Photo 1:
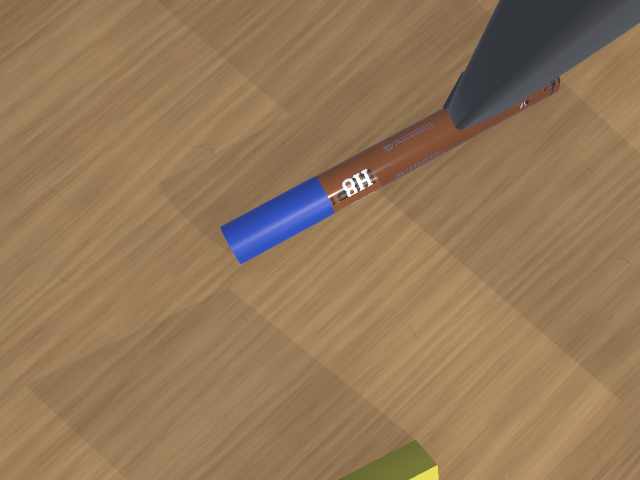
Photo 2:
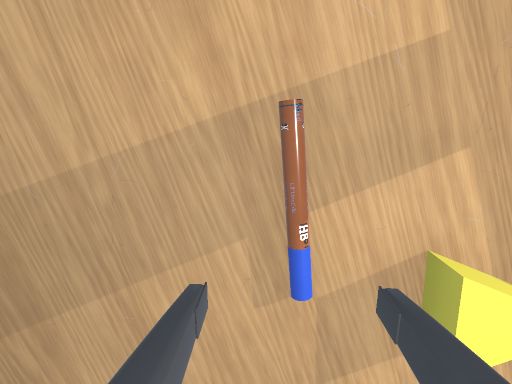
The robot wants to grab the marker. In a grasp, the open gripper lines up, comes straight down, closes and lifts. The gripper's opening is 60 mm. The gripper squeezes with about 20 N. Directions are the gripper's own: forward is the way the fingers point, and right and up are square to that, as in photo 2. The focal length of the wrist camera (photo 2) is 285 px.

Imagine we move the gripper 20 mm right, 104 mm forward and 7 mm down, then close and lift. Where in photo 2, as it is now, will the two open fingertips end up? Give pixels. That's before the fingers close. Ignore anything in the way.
(263, 221) and (348, 222)

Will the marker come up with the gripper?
Yes

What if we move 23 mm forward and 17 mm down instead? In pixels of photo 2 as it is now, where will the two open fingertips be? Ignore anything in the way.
(218, 301) and (353, 304)

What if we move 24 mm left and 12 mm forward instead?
(154, 276) and (303, 279)
